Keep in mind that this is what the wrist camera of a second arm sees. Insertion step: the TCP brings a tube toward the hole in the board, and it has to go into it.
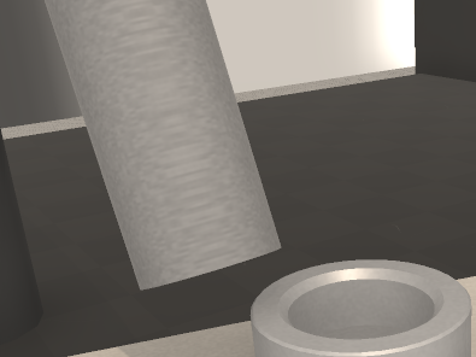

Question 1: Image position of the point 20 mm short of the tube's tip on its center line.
(172, 142)
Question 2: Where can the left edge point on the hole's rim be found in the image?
(287, 307)
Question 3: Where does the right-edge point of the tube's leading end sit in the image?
(281, 247)
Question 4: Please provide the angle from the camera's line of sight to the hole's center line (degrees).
65
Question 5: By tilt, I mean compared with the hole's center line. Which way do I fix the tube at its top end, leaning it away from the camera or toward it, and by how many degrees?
Toward the camera, 18°
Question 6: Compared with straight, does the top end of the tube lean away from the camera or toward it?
away
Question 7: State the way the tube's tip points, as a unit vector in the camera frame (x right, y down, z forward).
[0.28, 0.95, 0.12]
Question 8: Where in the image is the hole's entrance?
(360, 300)
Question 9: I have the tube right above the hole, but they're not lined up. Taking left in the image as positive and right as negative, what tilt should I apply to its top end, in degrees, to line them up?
-11°
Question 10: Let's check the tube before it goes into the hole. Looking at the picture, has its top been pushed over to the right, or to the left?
Left
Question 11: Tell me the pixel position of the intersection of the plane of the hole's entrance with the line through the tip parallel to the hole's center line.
(216, 296)
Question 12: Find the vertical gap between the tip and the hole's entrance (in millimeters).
4.9
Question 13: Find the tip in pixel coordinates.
(212, 268)
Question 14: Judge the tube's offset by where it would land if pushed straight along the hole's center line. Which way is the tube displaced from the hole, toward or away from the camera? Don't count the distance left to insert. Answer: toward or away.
away
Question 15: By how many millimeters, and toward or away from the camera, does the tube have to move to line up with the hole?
6.5 mm toward the camera.
